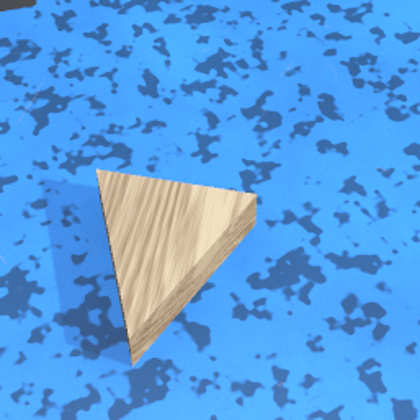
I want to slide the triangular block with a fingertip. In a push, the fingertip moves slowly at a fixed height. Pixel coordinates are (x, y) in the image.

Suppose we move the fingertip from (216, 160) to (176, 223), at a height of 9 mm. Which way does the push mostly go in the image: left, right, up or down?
down

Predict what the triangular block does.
It slides along with almost no turn.
